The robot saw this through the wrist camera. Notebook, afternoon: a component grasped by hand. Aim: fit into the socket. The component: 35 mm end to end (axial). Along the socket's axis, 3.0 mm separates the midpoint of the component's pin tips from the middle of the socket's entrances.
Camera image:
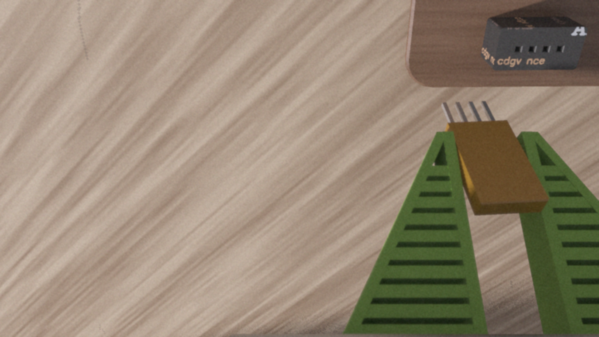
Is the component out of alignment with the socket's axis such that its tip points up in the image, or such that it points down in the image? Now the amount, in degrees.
Up, 16.3 degrees
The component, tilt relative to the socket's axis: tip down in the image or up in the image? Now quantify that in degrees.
Up, 16.3 degrees
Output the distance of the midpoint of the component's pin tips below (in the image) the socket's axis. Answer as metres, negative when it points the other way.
0.014
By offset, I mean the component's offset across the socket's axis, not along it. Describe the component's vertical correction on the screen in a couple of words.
Move it up
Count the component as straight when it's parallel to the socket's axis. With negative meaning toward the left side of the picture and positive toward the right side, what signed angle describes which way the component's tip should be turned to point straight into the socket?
+4.6°
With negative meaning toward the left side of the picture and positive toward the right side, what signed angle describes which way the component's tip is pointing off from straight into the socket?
-4.6°
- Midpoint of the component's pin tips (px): [463, 103]
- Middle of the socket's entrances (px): [539, 49]
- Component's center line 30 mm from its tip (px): [504, 191]
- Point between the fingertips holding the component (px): [480, 141]
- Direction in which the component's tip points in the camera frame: [-0.07, -0.74, 0.67]
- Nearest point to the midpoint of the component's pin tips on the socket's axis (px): [544, 53]
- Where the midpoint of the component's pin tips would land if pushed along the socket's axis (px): [460, 98]
